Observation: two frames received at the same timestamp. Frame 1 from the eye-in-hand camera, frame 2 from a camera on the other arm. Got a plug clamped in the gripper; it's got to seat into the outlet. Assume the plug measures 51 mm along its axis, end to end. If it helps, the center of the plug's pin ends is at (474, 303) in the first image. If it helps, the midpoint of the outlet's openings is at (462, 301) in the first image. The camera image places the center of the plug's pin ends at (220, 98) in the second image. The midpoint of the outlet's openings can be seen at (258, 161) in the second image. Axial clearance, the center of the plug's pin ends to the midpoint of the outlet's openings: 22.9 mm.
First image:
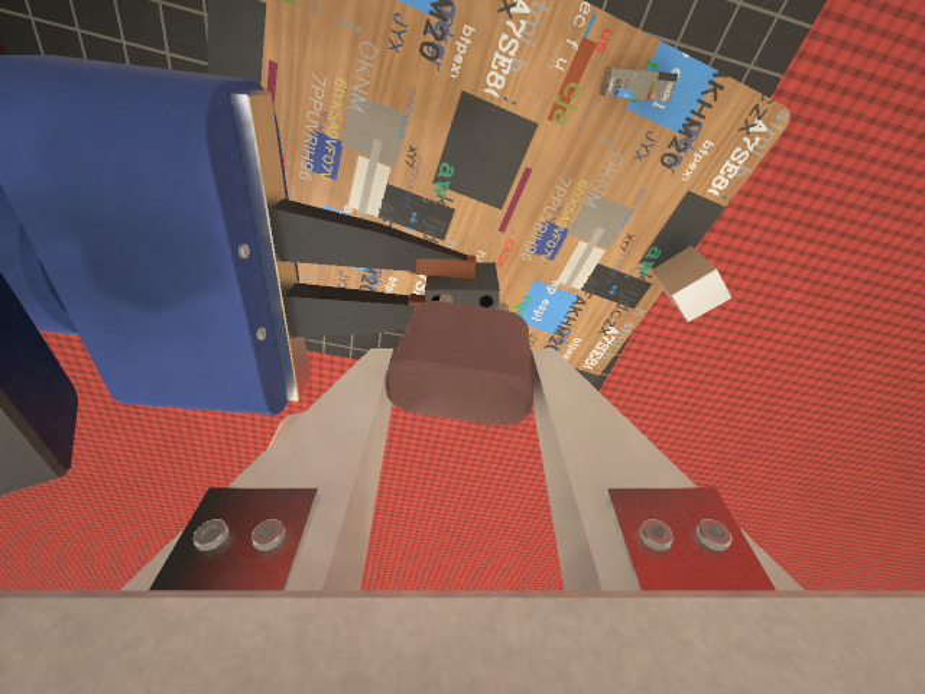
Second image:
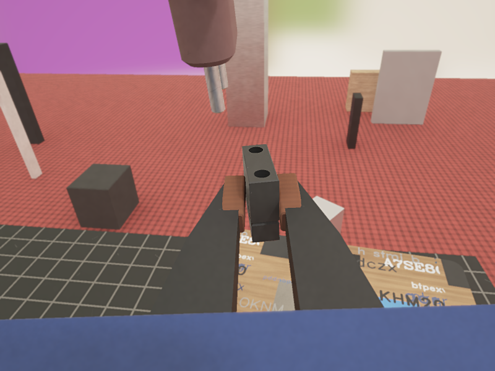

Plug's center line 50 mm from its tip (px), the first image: (457, 396)
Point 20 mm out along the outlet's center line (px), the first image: (462, 328)
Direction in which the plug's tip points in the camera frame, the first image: [0.10, -0.52, 0.85]
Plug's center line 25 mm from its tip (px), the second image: (207, 18)
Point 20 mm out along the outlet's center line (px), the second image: (256, 108)
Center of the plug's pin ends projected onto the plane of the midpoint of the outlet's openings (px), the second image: (226, 158)
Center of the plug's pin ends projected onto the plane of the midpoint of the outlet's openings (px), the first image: (472, 274)
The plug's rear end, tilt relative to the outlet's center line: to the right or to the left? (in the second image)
Left
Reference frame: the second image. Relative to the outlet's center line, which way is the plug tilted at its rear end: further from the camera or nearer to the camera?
Nearer
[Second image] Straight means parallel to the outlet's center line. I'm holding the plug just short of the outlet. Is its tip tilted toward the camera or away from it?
Away from the camera.
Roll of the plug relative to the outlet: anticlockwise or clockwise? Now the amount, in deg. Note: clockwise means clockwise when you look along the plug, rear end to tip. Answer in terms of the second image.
Clockwise, 6°
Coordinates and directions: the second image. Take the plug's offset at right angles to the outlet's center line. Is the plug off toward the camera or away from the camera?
away from the camera
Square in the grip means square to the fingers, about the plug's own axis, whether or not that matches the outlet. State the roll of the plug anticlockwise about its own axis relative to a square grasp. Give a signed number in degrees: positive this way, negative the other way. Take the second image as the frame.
-6
